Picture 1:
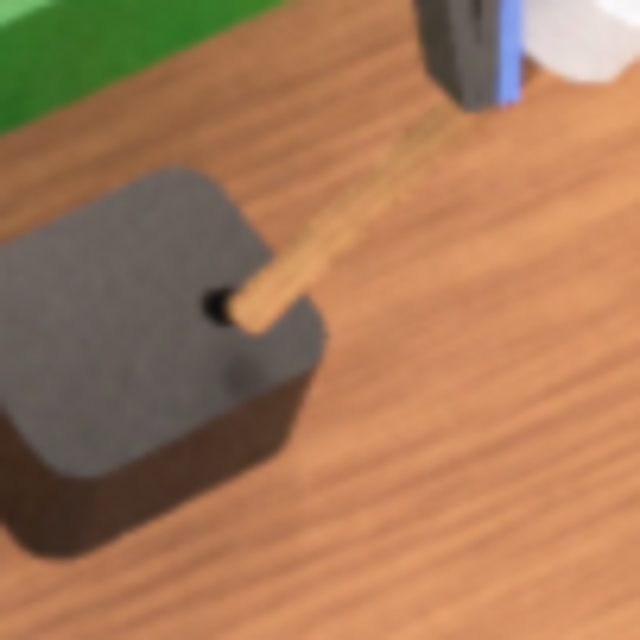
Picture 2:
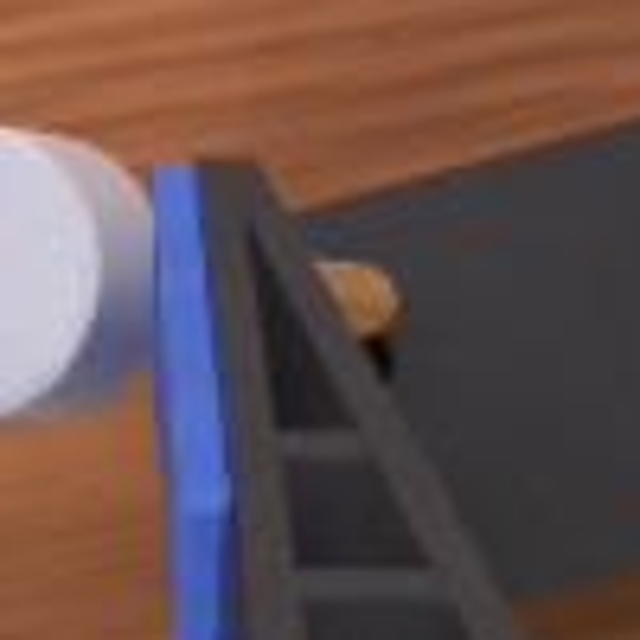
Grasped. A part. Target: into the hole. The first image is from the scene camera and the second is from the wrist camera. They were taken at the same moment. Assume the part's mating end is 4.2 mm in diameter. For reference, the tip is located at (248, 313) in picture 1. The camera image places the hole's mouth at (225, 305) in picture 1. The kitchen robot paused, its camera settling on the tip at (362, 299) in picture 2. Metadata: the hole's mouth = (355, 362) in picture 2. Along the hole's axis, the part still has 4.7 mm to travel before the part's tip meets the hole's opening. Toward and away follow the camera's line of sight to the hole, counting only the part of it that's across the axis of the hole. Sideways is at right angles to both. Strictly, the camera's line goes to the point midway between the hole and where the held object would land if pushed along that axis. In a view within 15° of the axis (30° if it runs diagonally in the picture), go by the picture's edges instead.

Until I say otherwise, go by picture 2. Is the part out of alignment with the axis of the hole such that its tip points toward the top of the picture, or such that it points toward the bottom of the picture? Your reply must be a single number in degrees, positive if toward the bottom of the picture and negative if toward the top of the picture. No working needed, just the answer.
1

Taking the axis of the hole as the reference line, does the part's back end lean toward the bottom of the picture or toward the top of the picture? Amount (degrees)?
1 degree up

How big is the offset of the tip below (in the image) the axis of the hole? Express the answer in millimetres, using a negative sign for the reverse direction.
-3.8
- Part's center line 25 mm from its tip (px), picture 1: (398, 172)
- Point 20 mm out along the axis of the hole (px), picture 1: (262, 198)
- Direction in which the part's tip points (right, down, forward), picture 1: [-0.40, 0.56, 0.72]
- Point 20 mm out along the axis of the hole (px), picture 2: (392, 368)
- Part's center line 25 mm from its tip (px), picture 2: (215, 289)
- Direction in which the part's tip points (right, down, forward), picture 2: [0.40, 0.03, 0.91]
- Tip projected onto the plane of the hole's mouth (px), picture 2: (354, 299)
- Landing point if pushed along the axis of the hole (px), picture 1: (239, 337)

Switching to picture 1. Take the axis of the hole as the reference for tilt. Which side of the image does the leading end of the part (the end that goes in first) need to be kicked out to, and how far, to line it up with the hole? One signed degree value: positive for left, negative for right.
-20°

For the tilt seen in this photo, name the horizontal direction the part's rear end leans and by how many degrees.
Right, 20°
